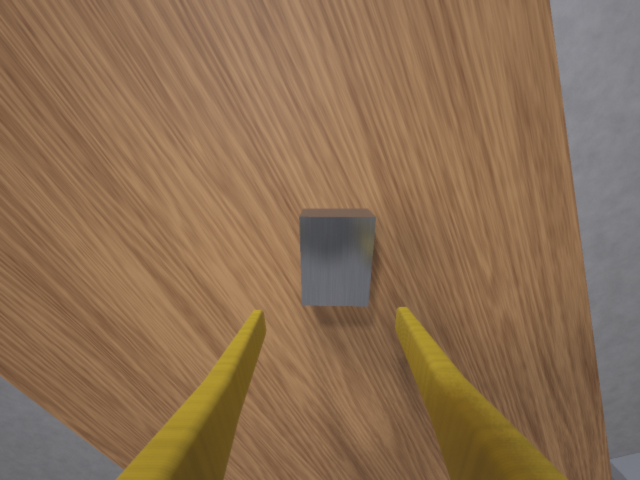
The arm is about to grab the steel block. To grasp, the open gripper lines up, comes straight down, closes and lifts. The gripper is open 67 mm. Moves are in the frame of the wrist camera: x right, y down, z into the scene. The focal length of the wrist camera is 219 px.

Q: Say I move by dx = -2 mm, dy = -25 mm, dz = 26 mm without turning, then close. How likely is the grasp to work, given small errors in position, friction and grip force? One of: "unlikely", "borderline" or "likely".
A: borderline

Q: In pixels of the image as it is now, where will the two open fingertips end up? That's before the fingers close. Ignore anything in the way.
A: (272, 267) and (379, 264)
